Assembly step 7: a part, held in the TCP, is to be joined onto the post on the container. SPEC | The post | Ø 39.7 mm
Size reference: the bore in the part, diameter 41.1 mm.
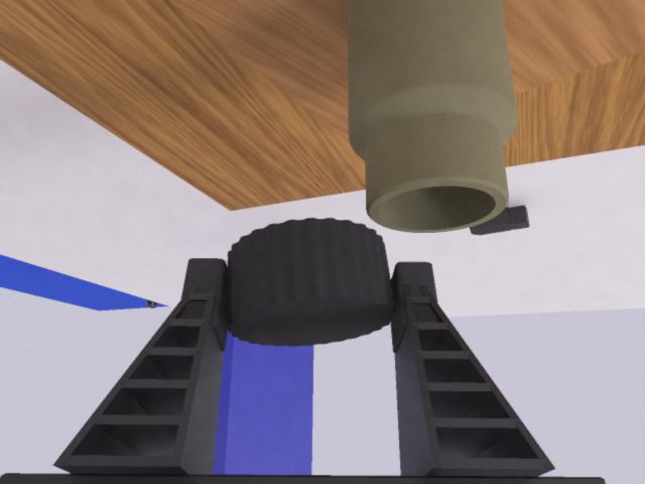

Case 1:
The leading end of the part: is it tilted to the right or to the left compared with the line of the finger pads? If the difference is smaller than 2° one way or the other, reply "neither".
left
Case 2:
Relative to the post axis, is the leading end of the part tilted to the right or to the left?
left
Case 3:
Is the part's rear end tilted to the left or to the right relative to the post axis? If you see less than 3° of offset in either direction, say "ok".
right
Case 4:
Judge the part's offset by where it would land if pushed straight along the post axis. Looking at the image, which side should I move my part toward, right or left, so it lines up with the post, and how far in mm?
Right, 37.3 mm
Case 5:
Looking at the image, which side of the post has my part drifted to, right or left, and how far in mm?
Left, 37.3 mm
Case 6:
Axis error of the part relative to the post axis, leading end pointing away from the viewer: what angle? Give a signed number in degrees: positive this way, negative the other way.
+6.2
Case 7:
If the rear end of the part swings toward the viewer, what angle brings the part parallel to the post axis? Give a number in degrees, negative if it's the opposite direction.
-6.2
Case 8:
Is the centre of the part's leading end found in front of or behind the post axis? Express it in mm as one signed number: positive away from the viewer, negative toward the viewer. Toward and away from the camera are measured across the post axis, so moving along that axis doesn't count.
+2.3
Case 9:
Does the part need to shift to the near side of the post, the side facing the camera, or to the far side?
near
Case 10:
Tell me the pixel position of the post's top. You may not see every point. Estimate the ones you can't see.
(435, 210)
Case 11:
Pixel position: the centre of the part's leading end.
(306, 255)
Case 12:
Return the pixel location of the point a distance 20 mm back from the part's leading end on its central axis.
(312, 322)
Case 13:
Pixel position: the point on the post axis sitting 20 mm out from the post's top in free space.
(440, 278)
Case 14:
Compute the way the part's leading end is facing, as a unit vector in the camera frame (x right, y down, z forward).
[-0.10, -0.90, 0.43]
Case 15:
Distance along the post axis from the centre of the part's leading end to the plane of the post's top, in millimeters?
11.9 mm
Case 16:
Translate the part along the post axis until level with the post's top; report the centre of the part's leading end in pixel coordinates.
(307, 217)
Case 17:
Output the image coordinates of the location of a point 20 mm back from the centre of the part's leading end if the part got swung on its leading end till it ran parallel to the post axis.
(305, 324)
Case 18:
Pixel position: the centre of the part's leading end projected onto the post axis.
(438, 250)
